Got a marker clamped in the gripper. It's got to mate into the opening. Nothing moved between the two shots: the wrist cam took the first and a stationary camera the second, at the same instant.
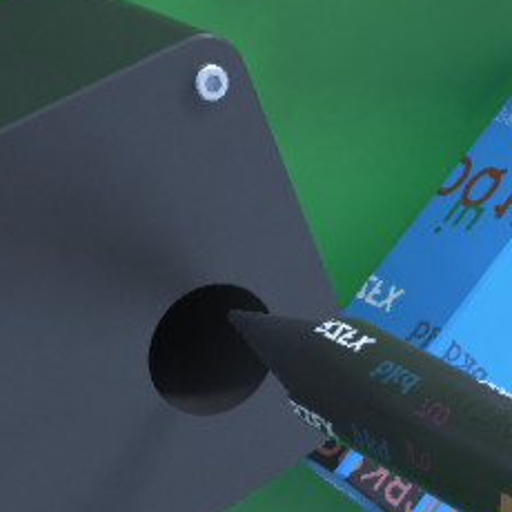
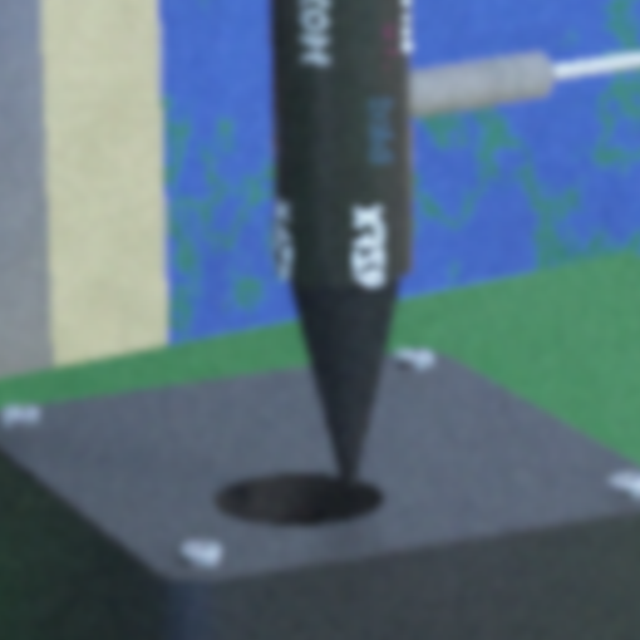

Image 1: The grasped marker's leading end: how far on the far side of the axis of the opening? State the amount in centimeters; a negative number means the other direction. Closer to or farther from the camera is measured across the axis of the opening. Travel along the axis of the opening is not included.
-0.18
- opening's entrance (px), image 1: (214, 350)
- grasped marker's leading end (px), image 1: (232, 315)
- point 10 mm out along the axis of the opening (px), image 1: (259, 375)
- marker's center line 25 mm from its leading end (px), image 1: (350, 379)
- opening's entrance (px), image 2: (299, 499)
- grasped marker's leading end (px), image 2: (348, 483)
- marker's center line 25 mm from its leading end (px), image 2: (344, 248)
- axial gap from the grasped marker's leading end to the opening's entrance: 0.20 cm
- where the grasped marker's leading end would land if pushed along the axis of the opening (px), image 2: (349, 502)
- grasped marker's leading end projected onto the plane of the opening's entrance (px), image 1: (223, 310)
